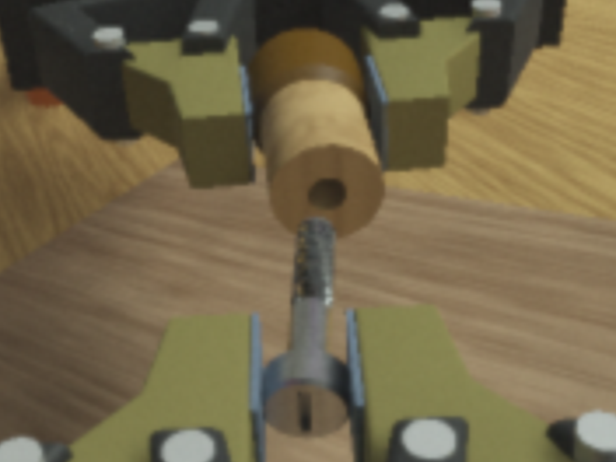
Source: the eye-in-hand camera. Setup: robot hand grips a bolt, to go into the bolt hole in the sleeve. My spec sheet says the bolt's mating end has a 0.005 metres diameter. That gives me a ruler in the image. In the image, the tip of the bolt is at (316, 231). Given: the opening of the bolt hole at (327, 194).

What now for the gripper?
Tilt the bolt's rear end 9° right, pivoting on its tip. Move the bolt 2 mm right and 3 mm away from the camera. Then slide it straight in.
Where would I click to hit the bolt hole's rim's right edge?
(346, 190)
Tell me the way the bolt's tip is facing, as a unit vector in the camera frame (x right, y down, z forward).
[0.06, -0.64, 0.76]
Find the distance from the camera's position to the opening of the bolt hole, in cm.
13.3 cm
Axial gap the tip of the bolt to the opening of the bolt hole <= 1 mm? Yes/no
no
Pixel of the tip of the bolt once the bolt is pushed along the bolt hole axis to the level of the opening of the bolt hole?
(306, 181)
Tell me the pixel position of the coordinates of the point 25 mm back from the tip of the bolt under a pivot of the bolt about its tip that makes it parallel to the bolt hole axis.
(343, 371)
